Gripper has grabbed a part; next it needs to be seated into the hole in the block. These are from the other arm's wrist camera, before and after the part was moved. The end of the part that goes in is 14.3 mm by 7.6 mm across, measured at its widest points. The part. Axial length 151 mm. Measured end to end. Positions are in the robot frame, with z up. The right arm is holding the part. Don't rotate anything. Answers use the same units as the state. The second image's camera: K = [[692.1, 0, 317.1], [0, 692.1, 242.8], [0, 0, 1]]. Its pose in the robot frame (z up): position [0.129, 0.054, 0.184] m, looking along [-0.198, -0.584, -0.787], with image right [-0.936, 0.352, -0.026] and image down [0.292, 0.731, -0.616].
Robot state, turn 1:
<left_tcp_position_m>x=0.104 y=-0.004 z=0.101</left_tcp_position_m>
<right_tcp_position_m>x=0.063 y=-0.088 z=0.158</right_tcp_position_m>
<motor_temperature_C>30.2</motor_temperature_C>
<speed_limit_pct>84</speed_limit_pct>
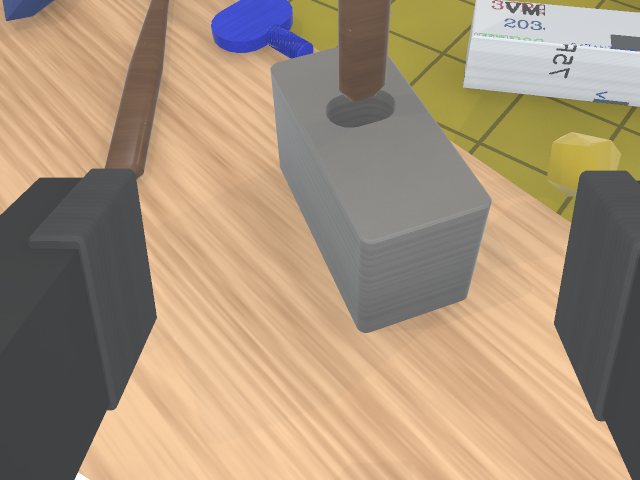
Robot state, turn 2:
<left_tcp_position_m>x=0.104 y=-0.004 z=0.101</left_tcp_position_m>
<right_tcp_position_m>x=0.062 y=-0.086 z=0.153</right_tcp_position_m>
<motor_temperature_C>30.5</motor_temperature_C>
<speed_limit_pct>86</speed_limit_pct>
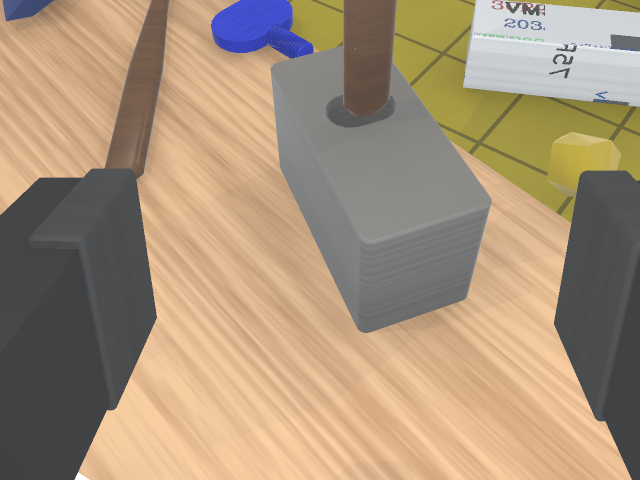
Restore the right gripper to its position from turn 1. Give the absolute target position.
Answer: x=0.063 y=-0.088 z=0.158

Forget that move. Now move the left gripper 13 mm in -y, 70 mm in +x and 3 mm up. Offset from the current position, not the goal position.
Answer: x=0.070 y=-0.013 z=0.003

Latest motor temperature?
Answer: 30.5 C

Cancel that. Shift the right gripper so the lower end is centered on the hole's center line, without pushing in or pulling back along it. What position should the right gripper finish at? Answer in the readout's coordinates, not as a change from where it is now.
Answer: x=0.062 y=-0.089 z=0.153
